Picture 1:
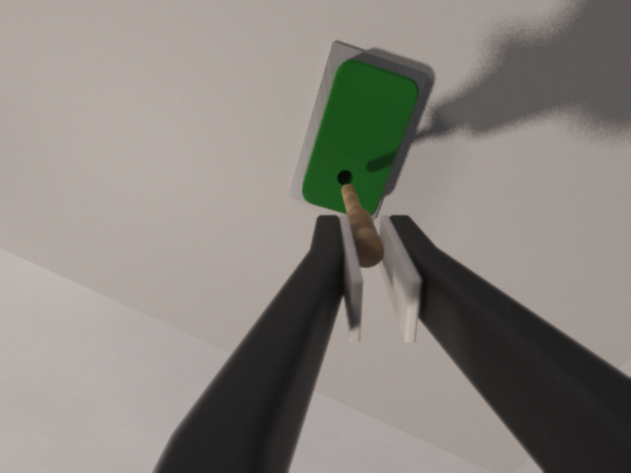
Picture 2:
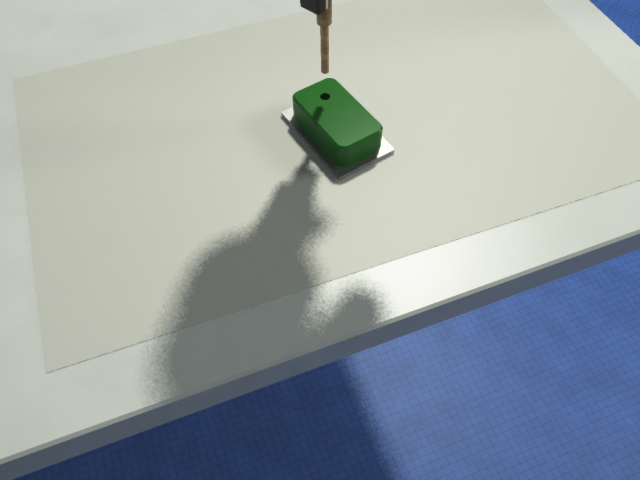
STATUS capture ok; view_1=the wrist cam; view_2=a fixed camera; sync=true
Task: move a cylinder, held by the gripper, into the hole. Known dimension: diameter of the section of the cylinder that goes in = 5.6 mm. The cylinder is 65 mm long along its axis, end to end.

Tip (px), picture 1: (348, 190)
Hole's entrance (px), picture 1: (345, 177)
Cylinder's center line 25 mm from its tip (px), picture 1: (353, 208)
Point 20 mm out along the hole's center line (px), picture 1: (348, 188)
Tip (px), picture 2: (325, 71)
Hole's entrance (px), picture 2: (325, 96)
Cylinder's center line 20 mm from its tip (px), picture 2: (324, 46)
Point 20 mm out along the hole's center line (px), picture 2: (324, 74)
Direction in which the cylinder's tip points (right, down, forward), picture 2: [0.02, 0.57, 0.82]
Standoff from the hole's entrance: 0.0227 m
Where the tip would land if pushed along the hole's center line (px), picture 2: (325, 96)
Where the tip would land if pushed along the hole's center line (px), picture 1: (344, 177)
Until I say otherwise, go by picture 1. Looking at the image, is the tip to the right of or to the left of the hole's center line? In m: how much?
Left, 0.0003 m
